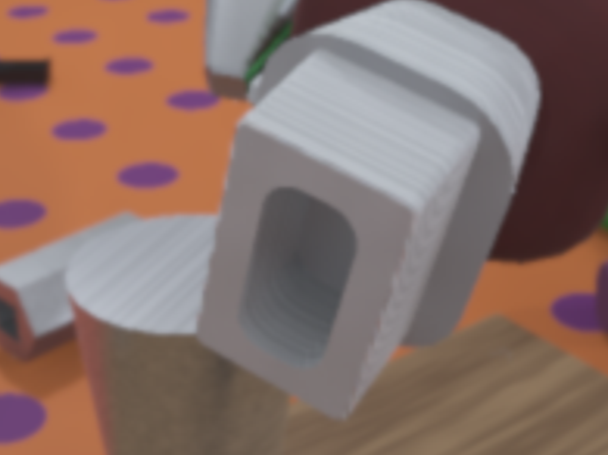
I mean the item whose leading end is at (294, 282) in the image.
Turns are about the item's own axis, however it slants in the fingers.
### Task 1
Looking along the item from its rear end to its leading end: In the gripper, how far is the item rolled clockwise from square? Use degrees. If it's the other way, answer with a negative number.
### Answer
-17
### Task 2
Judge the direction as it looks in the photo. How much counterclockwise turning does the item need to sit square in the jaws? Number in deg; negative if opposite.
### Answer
+17
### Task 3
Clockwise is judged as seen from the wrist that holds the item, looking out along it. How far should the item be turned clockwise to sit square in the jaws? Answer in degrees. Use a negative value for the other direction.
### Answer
+17
